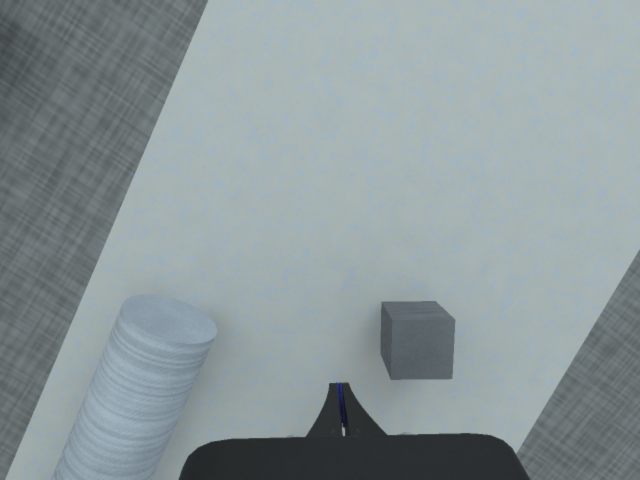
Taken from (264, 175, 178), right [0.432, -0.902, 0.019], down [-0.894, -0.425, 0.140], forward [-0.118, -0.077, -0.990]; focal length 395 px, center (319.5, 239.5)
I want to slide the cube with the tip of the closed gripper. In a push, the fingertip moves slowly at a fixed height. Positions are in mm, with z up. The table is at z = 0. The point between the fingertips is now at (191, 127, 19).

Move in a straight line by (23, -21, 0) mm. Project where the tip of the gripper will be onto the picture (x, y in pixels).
(405, 359)

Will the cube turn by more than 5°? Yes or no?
Yes
